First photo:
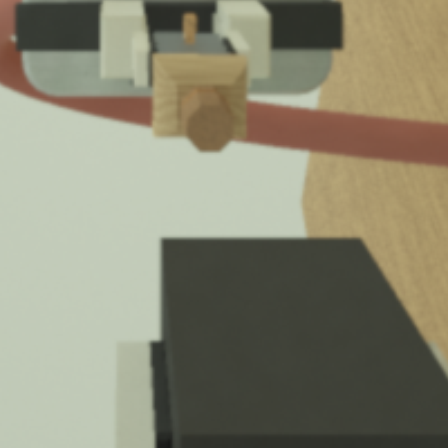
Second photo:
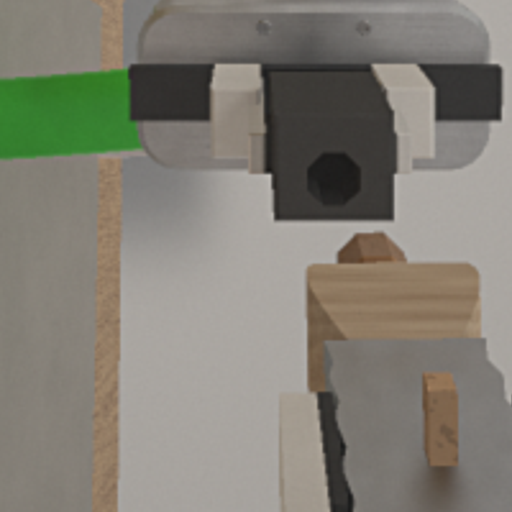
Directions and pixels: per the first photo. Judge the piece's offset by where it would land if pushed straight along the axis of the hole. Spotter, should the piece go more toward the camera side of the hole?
No
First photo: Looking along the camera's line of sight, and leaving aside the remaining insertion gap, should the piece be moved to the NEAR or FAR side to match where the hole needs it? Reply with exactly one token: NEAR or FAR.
FAR
